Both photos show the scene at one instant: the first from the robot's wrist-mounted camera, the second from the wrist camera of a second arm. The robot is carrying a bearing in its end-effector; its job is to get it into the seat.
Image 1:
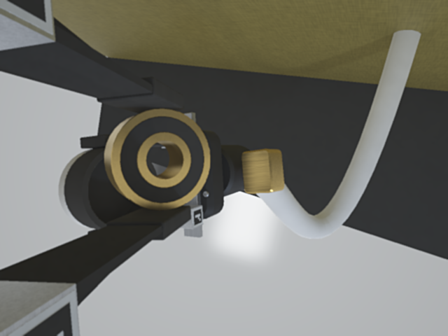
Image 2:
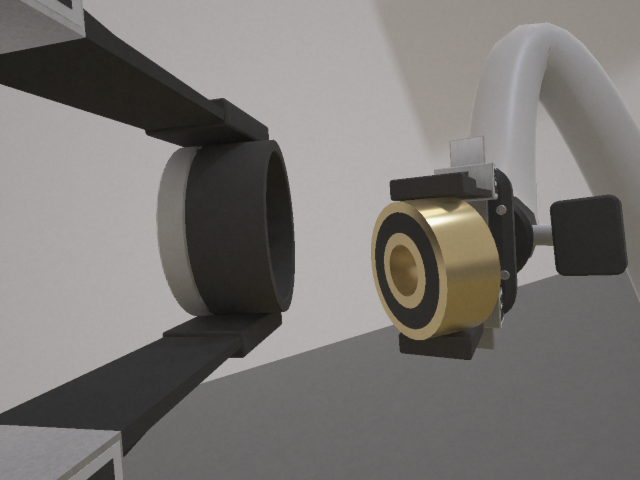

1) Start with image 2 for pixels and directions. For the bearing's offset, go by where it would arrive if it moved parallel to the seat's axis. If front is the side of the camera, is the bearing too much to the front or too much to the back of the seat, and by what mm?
Too much to the back, 9.3 mm.

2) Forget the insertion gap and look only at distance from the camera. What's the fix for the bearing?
Move it toward the camera.

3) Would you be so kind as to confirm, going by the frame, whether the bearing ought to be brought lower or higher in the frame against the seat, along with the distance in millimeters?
Higher, 16.1 mm

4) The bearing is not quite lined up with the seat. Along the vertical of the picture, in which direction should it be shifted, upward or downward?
Upward

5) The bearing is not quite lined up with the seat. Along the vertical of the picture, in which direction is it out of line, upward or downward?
Downward

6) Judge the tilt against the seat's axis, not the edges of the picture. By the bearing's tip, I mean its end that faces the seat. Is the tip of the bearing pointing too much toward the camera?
Yes

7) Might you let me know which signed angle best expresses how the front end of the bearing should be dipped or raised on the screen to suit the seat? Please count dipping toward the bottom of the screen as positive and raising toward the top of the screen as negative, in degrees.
-4°
